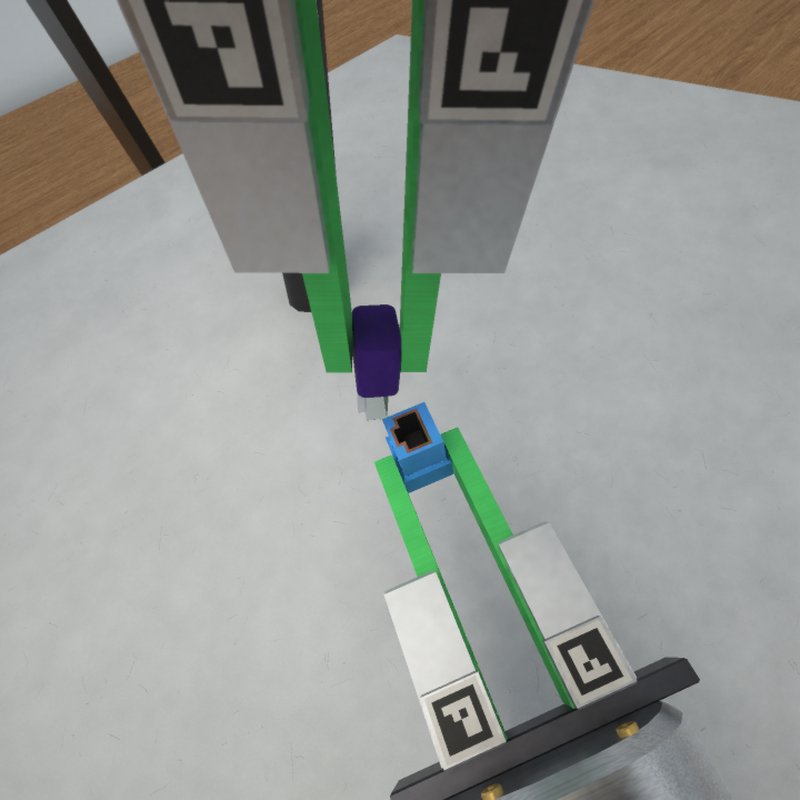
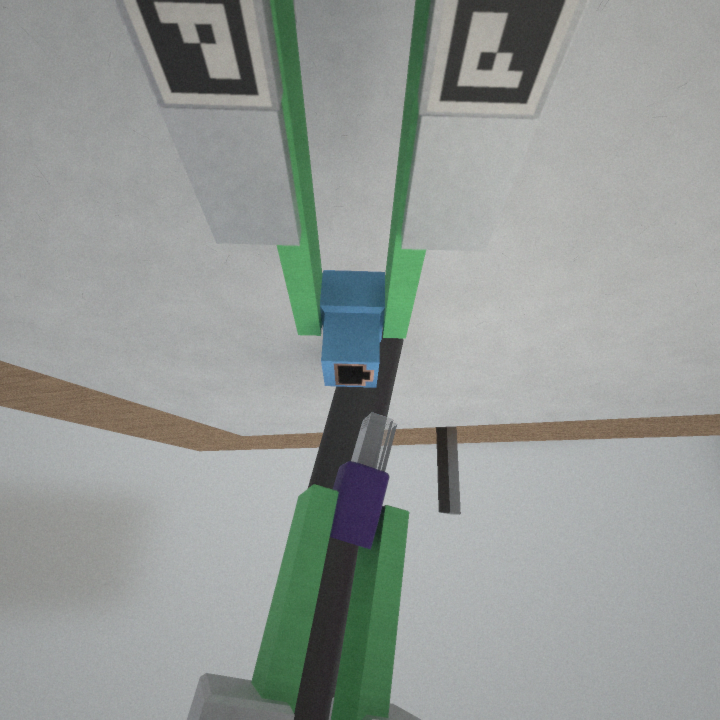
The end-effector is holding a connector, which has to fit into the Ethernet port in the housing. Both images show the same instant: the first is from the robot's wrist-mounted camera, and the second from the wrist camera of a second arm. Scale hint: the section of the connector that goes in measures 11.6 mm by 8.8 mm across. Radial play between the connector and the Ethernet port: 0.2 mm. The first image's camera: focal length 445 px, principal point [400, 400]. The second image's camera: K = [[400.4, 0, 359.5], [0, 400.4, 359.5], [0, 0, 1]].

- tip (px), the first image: [374, 405]
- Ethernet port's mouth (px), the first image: [412, 430]
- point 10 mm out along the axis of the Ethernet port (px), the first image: [408, 417]
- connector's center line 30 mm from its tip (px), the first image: [376, 337]
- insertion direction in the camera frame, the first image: [0.14, 0.47, 0.87]
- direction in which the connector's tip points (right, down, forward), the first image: [-0.06, 0.62, 0.78]
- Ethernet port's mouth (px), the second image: [350, 375]
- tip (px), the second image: [377, 419]
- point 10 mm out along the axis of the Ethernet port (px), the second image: [349, 407]
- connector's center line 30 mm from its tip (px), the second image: [348, 524]
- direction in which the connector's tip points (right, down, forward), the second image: [0.28, -0.88, 0.38]
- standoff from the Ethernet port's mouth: 10 mm
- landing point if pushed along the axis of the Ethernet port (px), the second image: [377, 388]
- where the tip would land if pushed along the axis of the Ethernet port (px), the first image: [380, 419]

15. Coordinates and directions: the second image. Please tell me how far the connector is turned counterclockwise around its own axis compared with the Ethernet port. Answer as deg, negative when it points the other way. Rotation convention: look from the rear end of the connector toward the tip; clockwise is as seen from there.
-12

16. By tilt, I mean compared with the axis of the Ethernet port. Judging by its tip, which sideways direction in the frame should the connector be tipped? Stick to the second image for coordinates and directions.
Left

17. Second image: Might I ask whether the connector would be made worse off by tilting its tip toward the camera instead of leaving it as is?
Yes

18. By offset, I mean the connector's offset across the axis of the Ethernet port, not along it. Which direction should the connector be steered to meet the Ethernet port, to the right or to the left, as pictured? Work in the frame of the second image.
It should be steered to the left.

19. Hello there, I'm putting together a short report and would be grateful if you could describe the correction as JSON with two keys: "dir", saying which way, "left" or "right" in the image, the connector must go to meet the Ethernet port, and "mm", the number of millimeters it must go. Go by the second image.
{"dir": "left", "mm": 8}

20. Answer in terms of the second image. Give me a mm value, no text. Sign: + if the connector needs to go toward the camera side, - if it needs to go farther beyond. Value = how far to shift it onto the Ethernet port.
9

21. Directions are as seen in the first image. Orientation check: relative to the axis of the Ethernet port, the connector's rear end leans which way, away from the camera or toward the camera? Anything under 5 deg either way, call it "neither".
away

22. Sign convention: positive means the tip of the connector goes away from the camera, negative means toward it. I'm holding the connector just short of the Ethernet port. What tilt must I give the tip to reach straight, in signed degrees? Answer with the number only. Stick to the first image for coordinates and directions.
6

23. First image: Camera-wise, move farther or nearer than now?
Nearer
